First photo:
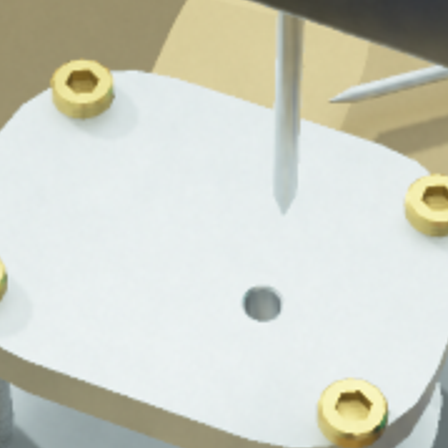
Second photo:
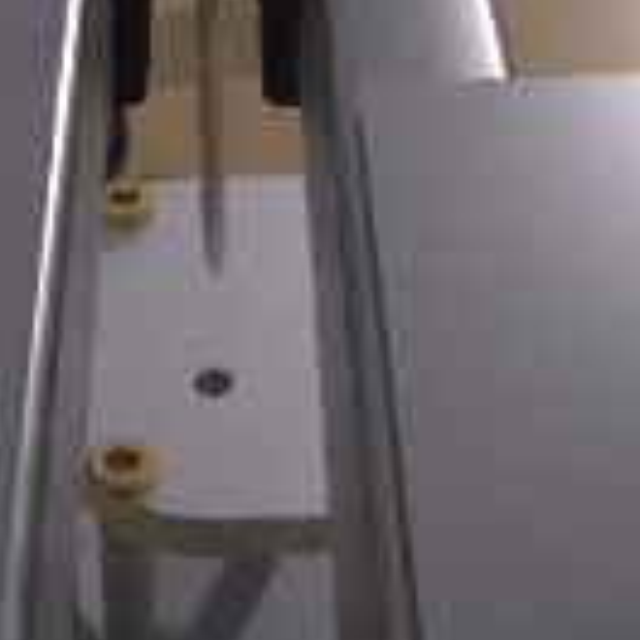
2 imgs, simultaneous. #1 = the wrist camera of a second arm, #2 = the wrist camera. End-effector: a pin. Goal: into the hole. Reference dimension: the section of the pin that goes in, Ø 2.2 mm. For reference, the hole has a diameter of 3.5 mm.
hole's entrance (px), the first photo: (263, 303)
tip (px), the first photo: (283, 214)
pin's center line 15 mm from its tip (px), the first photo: (287, 103)
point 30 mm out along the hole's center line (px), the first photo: (280, 93)
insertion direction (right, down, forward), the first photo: [-0.05, 0.62, 0.78]
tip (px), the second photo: (215, 281)
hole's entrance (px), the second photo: (212, 381)
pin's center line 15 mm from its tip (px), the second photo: (213, 147)
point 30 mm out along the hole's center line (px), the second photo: (213, 133)
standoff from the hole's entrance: 14.1 mm
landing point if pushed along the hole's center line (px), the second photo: (215, 390)
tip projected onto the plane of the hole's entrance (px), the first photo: (275, 305)

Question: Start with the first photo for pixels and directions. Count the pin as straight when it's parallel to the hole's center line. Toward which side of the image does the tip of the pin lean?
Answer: Right

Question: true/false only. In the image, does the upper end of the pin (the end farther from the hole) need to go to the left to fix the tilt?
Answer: false

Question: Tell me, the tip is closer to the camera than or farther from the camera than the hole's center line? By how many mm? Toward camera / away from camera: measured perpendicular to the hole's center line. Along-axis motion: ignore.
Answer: 0.1 mm closer
